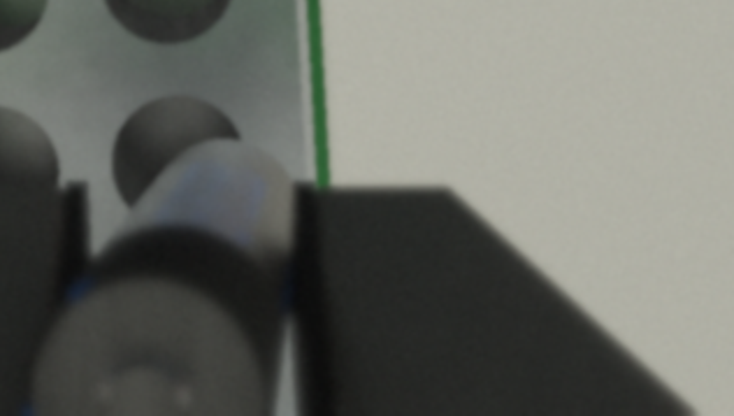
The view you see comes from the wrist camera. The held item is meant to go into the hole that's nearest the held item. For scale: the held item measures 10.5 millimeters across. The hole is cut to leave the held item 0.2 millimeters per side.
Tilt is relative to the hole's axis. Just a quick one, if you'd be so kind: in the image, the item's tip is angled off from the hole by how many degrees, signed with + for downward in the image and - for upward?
+4°
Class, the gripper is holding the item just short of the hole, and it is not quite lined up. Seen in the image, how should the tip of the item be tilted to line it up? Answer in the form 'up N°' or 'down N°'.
up 4°
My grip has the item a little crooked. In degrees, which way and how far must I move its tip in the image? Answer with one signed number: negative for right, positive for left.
5°
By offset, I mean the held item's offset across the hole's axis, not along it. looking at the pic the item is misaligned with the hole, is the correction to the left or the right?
to the left
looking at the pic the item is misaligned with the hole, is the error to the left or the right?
to the right
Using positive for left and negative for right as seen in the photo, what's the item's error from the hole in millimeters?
-3 mm
